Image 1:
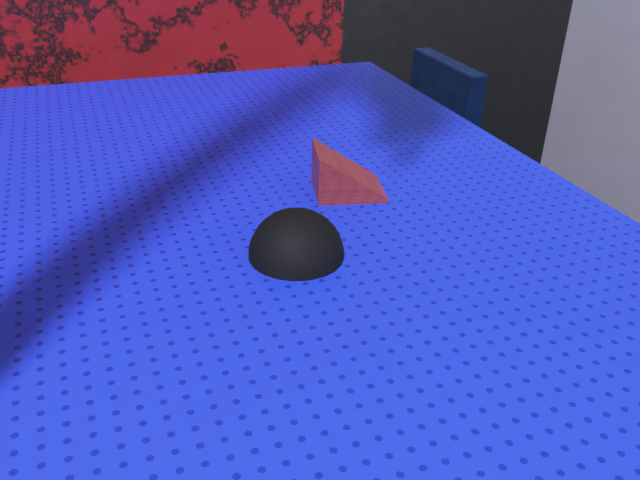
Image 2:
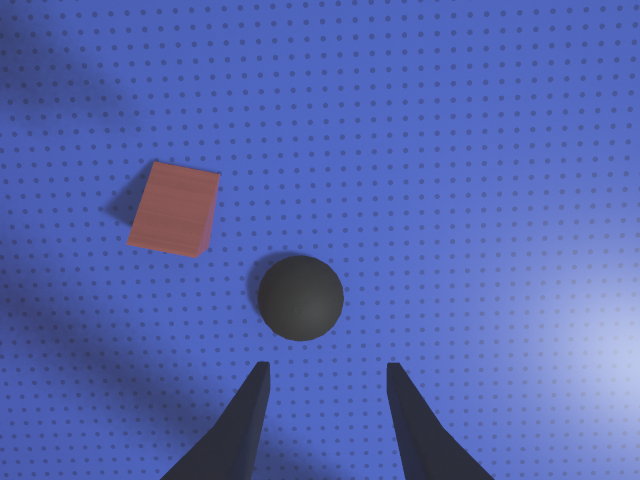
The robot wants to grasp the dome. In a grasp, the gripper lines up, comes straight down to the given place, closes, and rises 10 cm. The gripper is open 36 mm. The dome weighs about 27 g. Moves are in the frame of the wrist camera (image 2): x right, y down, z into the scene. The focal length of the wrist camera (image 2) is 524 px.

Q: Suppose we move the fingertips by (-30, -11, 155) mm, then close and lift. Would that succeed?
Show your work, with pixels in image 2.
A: Open fingertips: (244, 291) and (303, 291)
Their height above the table: 19 mm
Way in: a finger hits the dome at (303, 301).
Answer: No

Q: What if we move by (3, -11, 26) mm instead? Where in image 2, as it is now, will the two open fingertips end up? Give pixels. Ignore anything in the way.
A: (284, 327) and (384, 328)
